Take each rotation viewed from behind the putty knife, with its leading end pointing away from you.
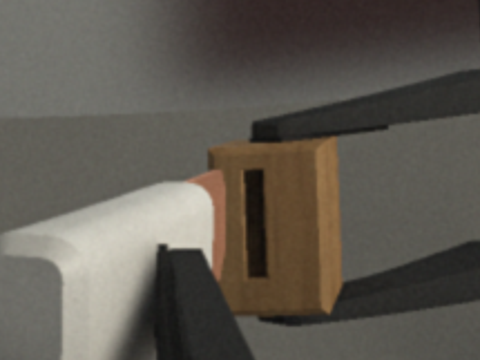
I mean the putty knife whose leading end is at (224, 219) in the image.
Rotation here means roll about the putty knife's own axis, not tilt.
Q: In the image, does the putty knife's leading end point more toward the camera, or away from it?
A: away
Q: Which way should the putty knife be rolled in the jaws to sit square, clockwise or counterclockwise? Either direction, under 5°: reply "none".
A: none
